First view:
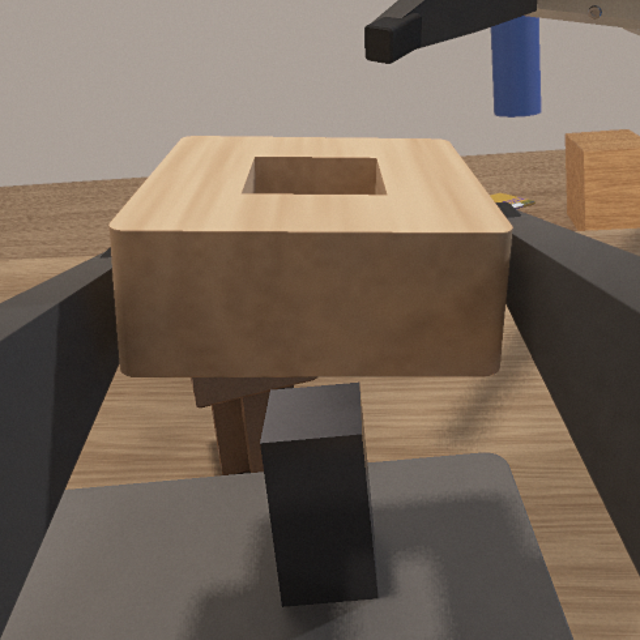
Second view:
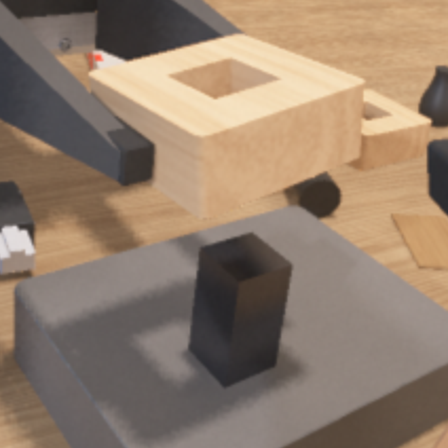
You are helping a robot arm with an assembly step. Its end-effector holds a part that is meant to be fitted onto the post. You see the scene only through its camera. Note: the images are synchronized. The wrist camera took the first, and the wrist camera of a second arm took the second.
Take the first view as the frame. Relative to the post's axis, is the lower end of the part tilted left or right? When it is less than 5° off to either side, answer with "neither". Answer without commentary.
Left
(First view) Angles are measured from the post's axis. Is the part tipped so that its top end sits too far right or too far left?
right
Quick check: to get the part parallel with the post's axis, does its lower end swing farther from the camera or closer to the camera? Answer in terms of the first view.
Closer
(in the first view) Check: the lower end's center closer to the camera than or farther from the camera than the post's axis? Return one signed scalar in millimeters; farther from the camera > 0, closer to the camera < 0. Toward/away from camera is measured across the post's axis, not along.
-9
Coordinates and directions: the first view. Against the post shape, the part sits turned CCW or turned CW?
CCW
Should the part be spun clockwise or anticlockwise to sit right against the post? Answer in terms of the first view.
clockwise
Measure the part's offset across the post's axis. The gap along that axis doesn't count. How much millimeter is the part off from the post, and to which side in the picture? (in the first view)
2 mm to the right
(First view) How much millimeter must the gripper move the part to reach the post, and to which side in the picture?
2 mm to the left
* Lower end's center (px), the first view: (314, 292)
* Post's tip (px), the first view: (313, 410)
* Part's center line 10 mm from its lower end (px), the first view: (314, 231)
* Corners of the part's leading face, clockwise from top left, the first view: (188, 236), (441, 237), (503, 377), (115, 379)
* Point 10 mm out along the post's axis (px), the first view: (307, 357)
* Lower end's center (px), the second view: (225, 150)
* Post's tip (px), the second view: (246, 255)
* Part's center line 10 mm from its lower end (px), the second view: (224, 112)
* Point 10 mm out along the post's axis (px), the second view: (251, 220)
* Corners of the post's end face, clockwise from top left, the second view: (199, 247), (252, 231), (293, 264), (239, 282)
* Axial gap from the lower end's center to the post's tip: 25 mm
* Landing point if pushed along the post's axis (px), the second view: (214, 240)
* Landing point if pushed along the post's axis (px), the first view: (330, 440)
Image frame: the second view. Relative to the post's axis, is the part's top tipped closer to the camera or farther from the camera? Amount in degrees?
1° closer
